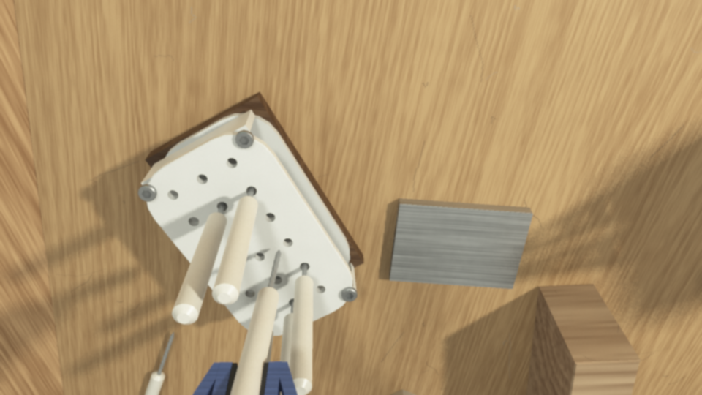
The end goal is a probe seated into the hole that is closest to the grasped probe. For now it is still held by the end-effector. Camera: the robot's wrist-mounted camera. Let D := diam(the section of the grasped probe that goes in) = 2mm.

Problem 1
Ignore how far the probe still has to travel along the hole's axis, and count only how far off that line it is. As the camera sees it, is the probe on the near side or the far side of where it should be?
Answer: the far side

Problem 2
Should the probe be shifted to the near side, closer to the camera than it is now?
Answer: Yes

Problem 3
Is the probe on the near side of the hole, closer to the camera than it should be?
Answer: No

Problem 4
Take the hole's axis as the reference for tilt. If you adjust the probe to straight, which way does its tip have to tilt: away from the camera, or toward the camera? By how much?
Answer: Toward the camera, 5 degrees

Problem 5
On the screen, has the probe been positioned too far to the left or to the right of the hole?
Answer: It has been positioned too far to the left.

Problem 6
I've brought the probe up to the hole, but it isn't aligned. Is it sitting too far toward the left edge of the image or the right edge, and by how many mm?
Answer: The left edge, 3.0 mm

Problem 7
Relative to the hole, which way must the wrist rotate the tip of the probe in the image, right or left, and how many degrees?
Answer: Left, 3 degrees

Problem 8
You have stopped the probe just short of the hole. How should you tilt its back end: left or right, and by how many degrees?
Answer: Right, 3°

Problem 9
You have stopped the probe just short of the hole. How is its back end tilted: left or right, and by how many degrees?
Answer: Left, 3°
